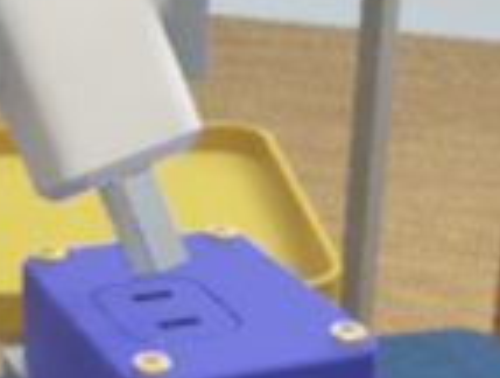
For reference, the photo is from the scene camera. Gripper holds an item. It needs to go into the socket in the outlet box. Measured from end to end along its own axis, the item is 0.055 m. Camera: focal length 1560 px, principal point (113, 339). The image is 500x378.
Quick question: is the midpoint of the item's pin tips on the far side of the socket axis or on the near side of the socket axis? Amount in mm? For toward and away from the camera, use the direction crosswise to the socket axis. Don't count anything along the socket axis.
2 mm to the far side
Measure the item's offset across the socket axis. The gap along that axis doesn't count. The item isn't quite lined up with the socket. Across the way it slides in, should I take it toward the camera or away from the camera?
toward
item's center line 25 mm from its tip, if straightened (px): (164, 136)
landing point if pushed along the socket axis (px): (160, 303)
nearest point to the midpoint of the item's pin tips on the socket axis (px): (166, 276)
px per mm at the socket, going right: 5.6
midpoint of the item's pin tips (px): (160, 271)
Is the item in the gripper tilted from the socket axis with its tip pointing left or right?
right
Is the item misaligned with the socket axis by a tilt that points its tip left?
no
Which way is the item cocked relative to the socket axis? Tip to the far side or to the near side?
near side
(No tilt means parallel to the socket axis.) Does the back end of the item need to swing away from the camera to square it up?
No
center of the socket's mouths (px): (165, 309)
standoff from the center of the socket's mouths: 6 mm
